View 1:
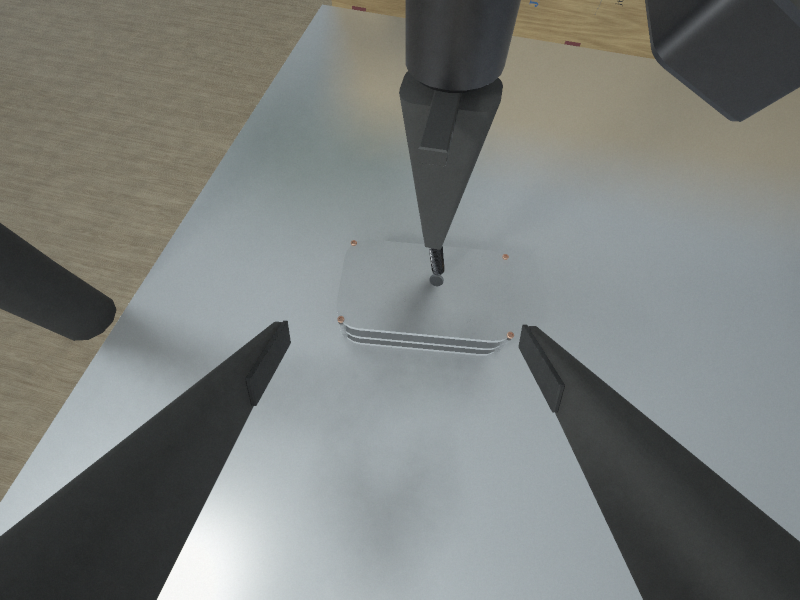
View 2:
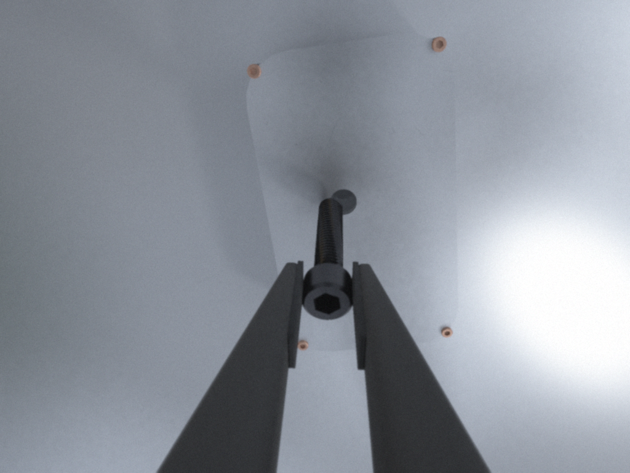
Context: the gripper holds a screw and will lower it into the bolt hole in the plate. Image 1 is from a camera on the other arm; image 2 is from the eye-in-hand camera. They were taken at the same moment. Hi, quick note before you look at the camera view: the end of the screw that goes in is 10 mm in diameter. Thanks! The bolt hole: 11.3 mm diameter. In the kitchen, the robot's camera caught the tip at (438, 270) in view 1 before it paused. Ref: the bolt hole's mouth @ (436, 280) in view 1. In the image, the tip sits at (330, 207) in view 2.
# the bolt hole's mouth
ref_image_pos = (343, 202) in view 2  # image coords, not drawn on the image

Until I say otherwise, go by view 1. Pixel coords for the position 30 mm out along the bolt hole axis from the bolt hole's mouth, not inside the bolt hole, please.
(442, 259)
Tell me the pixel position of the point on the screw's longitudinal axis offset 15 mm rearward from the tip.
(437, 259)
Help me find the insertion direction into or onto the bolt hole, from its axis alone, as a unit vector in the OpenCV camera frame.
[-0.03, 0.44, 0.90]
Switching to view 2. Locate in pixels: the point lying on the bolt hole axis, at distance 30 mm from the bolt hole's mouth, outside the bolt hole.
(345, 229)
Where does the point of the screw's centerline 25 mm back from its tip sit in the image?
(329, 243)
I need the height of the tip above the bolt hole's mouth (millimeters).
5.9
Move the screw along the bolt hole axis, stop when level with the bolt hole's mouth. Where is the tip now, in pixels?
(330, 203)
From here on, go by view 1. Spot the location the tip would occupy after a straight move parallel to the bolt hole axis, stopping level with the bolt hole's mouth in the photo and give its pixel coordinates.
(437, 274)
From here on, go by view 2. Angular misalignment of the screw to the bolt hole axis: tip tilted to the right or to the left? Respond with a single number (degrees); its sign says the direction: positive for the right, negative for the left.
1
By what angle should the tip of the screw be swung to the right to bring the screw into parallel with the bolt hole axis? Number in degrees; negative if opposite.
-1
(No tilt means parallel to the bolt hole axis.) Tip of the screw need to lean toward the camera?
No
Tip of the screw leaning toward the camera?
Yes
